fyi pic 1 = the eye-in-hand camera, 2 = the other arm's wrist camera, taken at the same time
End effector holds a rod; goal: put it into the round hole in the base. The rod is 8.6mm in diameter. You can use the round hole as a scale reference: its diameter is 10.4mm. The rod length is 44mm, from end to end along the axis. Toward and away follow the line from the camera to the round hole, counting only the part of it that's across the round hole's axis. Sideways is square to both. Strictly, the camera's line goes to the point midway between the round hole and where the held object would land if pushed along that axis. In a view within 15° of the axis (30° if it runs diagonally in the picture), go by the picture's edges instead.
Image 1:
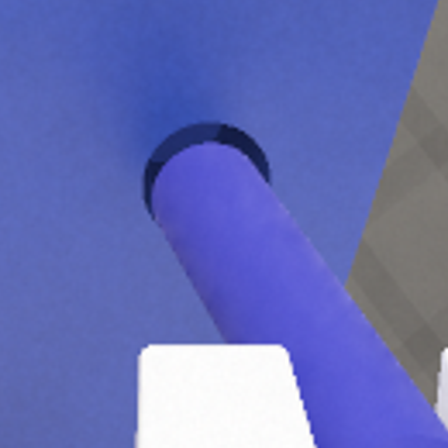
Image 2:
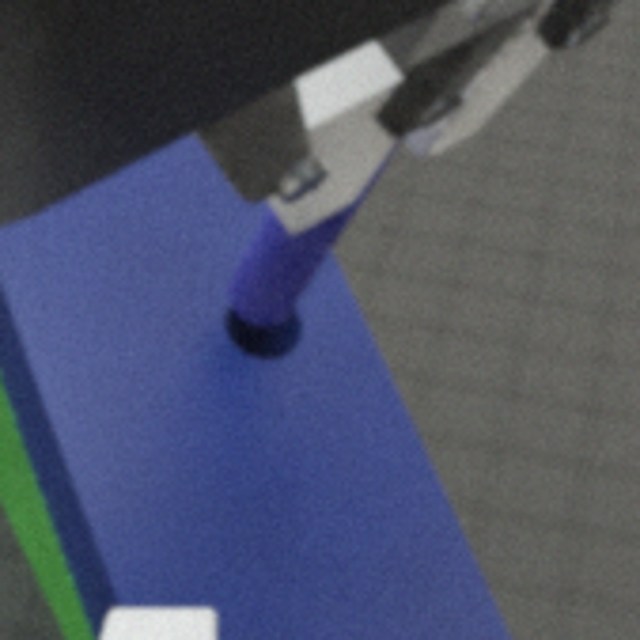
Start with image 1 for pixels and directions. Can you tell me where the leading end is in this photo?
(206, 195)

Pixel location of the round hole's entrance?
(206, 183)

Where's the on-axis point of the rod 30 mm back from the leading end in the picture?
(327, 382)

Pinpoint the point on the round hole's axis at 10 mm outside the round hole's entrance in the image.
(230, 230)

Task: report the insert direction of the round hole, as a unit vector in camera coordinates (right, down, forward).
[-0.04, -0.24, 0.97]

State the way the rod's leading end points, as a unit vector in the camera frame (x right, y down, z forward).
[-0.12, -0.27, 0.95]

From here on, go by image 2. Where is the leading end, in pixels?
(260, 296)

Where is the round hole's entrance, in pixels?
(264, 324)

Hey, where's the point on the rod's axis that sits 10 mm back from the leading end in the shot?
(285, 255)

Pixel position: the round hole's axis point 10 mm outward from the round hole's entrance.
(281, 287)

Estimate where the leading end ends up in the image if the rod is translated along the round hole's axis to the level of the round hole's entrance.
(250, 320)

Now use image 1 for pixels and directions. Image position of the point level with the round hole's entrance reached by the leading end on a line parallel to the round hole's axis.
(191, 166)

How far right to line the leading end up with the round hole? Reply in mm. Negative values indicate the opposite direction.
0.4

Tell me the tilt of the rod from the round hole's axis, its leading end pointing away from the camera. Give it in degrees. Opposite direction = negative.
-4

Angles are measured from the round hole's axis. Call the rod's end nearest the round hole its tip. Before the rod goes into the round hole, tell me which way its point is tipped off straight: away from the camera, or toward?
Toward

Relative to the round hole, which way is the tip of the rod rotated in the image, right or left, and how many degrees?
Left, 3 degrees

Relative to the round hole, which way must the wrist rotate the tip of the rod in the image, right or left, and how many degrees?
Right, 3 degrees

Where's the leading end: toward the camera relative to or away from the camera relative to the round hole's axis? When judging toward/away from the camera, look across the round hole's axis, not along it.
Toward
